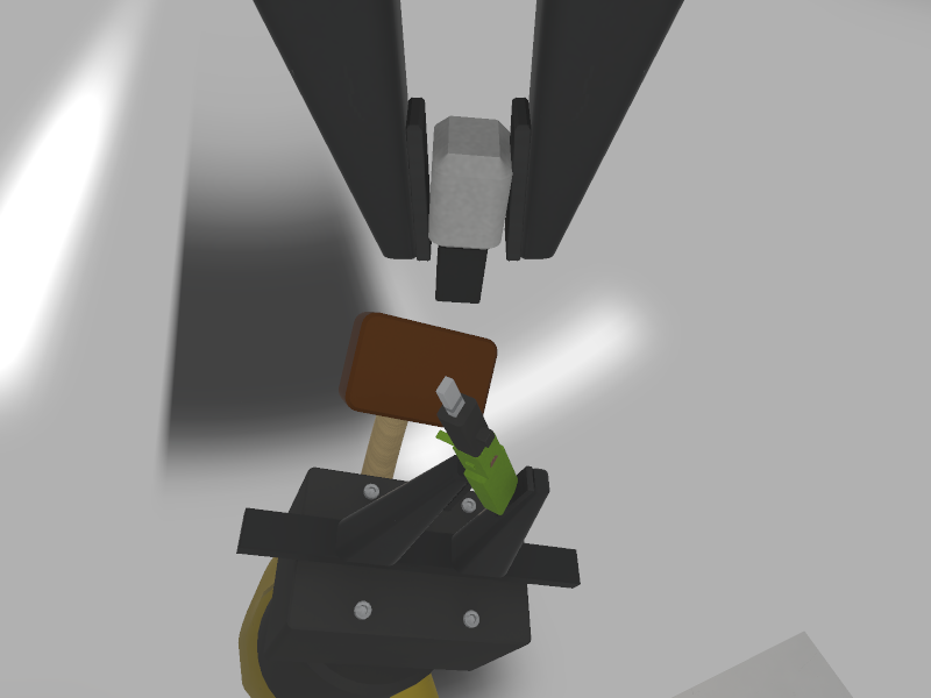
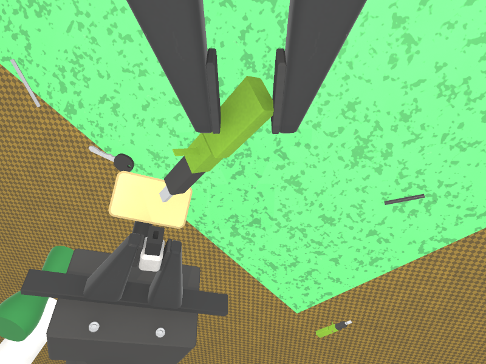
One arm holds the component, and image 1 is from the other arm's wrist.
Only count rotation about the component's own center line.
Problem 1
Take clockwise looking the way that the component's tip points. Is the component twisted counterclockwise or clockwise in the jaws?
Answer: Counterclockwise
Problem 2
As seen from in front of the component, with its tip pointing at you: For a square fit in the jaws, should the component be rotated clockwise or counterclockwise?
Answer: Counterclockwise
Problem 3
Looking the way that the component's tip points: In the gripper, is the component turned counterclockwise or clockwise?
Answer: Counterclockwise
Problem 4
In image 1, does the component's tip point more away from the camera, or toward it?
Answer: Toward
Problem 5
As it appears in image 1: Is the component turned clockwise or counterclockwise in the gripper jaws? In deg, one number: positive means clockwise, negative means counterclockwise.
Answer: +31
